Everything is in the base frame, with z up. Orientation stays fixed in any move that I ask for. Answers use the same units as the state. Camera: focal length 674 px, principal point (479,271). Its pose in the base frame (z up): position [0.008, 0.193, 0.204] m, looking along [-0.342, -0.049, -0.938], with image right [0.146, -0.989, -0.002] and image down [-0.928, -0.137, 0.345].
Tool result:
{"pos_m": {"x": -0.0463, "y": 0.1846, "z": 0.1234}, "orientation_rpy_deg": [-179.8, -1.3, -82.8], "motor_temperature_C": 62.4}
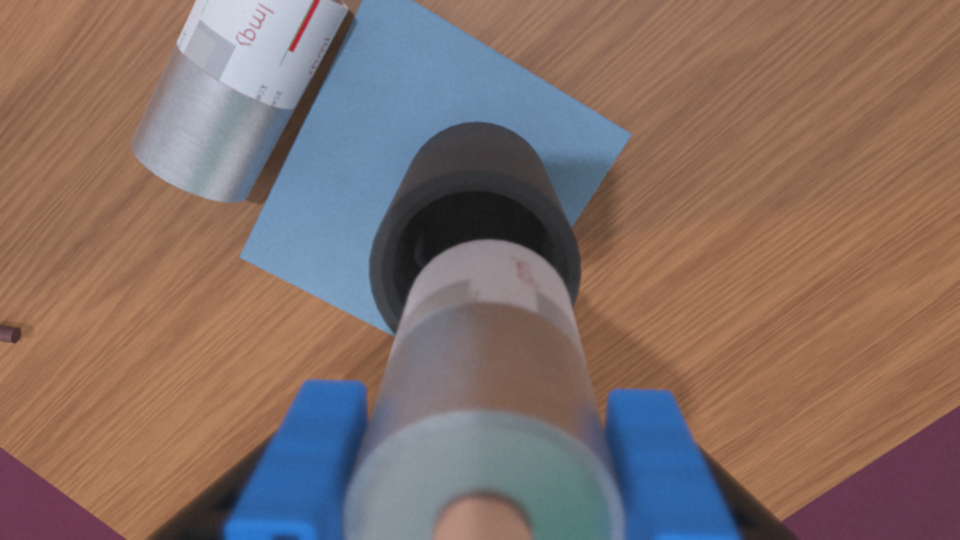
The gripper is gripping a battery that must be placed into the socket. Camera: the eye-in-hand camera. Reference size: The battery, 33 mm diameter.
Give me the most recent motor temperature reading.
62.4 C
